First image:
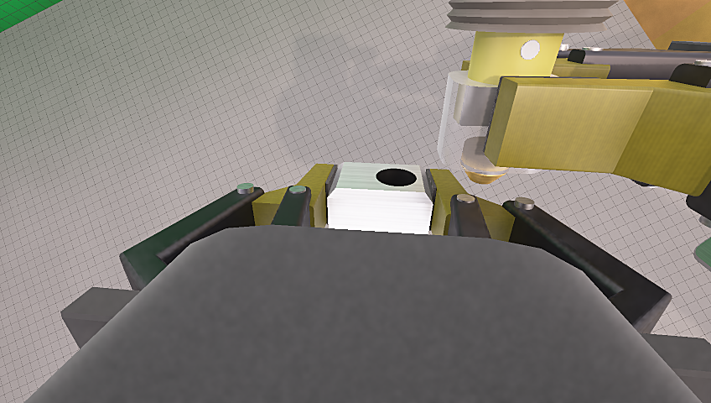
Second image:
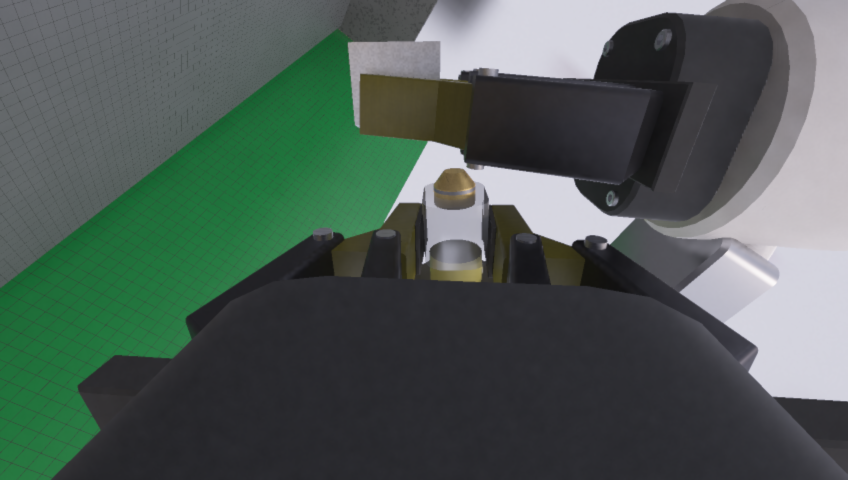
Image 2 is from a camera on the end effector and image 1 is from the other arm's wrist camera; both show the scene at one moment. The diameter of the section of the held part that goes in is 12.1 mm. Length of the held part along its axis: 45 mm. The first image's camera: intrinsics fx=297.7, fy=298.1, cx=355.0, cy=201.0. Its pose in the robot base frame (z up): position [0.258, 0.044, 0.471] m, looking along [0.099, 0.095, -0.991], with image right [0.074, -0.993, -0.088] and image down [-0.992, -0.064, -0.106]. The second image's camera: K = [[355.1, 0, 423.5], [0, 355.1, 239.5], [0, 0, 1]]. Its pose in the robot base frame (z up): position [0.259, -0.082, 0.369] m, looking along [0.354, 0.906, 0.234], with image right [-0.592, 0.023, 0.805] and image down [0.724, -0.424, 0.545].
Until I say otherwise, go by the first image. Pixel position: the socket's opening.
[396, 176]
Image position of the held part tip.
[480, 178]
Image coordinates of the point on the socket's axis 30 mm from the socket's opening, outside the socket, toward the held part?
[404, 82]
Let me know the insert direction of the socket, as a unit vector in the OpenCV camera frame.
[-0.01, 0.86, 0.51]
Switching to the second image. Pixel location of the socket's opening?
[402, 128]
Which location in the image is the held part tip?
[454, 170]
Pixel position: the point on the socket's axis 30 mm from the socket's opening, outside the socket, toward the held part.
[405, 213]
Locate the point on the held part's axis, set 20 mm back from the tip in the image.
[455, 234]
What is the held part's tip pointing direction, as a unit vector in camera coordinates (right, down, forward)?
[-0.05, -0.90, -0.43]
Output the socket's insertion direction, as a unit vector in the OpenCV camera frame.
[-0.01, -0.91, -0.42]
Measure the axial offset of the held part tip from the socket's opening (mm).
8.8
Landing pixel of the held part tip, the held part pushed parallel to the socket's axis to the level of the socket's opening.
[454, 138]
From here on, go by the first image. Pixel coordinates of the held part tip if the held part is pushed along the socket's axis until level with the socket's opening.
[473, 206]
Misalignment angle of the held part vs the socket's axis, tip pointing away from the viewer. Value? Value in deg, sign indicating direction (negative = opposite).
+3
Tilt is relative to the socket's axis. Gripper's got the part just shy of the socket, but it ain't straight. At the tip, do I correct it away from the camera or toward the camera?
Toward
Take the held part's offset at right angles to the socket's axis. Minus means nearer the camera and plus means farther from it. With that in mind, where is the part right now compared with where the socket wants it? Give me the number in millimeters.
-12.2 mm
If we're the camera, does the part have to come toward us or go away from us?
away from us
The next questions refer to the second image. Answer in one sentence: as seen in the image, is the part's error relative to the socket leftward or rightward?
Its error is rightward.
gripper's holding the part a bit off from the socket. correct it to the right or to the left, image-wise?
to the left
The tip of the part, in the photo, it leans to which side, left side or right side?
left
